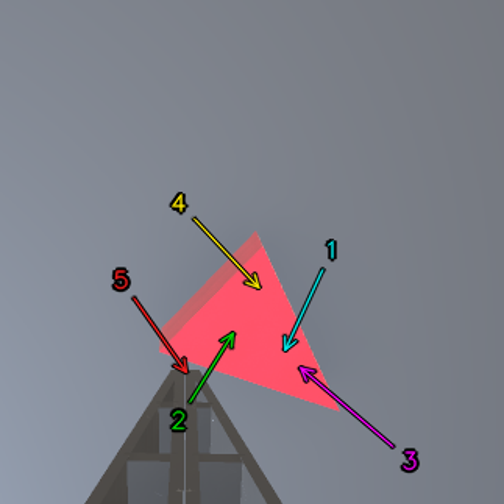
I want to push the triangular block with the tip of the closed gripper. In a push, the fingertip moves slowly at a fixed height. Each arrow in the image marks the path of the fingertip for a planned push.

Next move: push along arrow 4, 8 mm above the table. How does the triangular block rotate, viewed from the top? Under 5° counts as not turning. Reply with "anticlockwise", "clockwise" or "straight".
clockwise
